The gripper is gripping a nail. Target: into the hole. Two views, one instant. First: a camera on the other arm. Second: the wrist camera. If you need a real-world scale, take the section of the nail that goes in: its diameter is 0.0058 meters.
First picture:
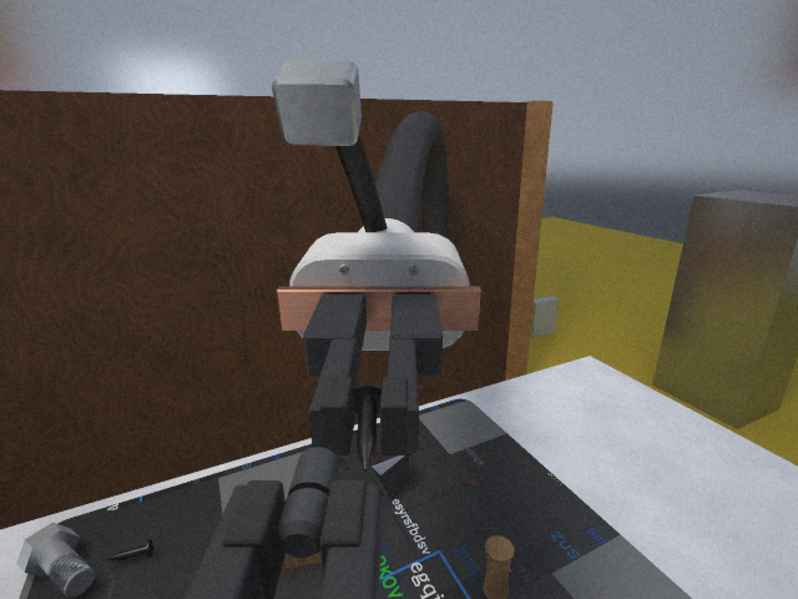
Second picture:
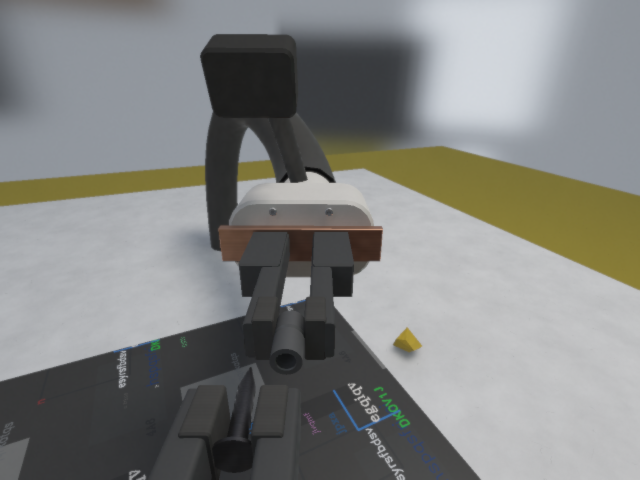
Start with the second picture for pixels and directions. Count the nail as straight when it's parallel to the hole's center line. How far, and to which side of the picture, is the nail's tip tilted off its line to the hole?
3° to the left
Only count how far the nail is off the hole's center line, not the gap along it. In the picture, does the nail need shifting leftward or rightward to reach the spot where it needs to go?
It needs shifting rightward.
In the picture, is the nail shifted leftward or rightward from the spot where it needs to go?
It's shifted leftward.
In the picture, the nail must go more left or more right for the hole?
More right
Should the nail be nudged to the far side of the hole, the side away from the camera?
No
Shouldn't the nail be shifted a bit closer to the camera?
Yes
